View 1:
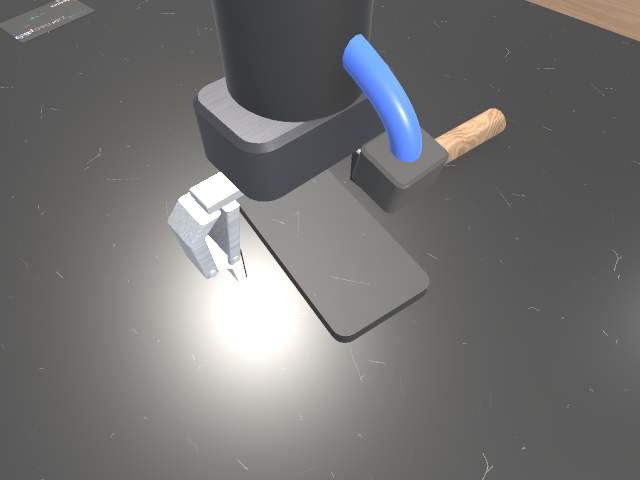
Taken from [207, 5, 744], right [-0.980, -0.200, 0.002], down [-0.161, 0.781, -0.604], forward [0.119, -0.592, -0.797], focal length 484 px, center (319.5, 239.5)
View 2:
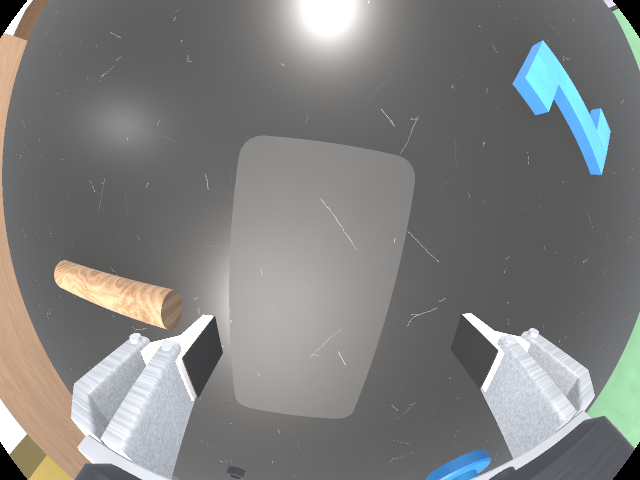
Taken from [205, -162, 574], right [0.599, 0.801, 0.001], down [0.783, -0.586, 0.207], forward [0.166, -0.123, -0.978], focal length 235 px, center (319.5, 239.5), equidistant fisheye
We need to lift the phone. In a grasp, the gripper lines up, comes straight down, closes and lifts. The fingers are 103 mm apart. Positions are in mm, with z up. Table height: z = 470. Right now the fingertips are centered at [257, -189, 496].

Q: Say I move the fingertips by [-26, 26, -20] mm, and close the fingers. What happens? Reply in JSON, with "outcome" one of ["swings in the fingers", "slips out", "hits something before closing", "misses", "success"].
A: {"outcome": "hits something before closing"}

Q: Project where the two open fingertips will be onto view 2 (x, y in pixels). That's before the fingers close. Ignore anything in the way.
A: [235, 241] and [456, 243]
